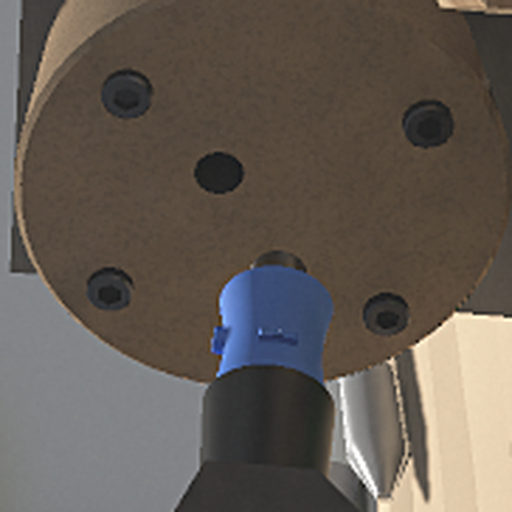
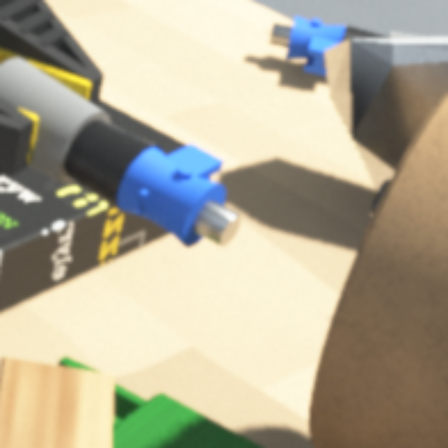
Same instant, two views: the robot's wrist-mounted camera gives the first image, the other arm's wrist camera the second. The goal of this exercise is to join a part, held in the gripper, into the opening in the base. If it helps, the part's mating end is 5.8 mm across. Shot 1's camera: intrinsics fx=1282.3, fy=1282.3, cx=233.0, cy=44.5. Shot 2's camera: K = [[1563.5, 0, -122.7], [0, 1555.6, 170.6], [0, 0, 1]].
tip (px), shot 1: (279, 269)
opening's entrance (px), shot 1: (219, 173)
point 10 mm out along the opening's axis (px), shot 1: (218, 222)
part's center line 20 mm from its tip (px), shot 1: (267, 429)
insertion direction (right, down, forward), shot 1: [0.00, -0.47, 0.88]
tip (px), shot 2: (231, 231)
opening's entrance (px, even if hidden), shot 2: (394, 244)
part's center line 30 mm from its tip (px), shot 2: (79, 145)
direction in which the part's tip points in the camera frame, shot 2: [0.71, 0.46, -0.53]
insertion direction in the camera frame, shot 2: [0.81, 0.35, -0.47]
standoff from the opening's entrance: 23 mm
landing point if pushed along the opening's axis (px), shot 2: (374, 289)
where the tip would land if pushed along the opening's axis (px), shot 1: (273, 147)
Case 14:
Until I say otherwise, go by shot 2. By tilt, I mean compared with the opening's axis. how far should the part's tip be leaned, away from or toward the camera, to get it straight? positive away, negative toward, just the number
+5°
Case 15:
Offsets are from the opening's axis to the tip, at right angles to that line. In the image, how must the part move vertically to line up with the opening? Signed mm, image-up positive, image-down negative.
+7 mm
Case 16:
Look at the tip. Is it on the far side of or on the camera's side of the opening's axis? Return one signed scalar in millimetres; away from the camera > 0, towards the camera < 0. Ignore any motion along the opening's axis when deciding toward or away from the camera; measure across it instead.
-1
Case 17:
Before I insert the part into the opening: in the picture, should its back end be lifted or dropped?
Dropped
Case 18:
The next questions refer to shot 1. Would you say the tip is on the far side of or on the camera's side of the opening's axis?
camera's side
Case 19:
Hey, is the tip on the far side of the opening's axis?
no
